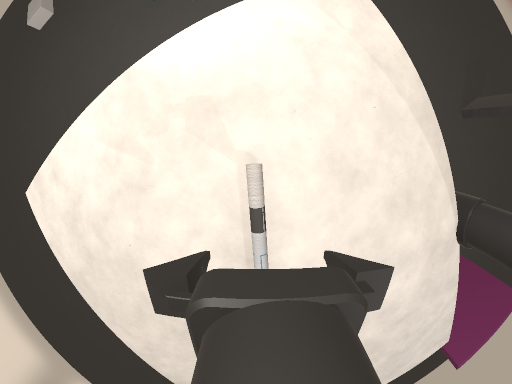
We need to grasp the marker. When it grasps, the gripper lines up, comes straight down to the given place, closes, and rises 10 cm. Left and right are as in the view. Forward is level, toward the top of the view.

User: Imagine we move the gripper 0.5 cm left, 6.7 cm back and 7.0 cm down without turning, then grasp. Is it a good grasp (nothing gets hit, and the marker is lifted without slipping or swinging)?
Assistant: Yes

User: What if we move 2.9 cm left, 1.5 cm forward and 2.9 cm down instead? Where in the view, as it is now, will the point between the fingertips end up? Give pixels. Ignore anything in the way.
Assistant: (232, 223)

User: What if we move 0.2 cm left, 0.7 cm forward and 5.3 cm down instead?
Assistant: (262, 222)

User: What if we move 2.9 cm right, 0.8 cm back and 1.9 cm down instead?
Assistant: (300, 252)

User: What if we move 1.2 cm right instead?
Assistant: (283, 255)
